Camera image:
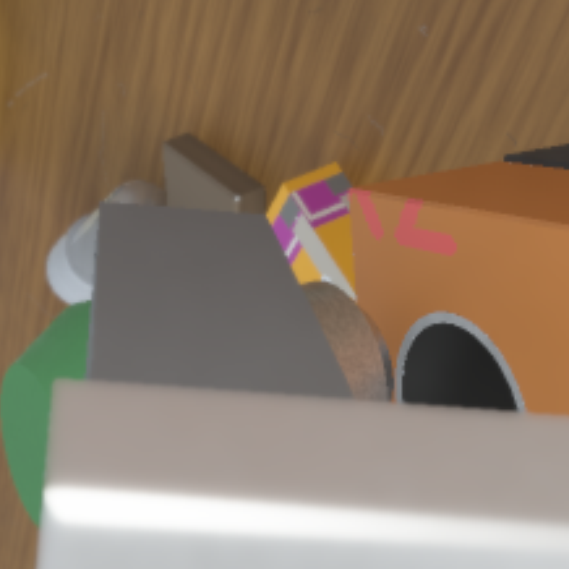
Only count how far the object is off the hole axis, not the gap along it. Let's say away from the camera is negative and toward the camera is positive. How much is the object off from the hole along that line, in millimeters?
-9 mm

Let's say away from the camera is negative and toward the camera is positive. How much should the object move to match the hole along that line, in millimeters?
+9 mm

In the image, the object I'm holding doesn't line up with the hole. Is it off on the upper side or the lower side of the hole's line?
upper
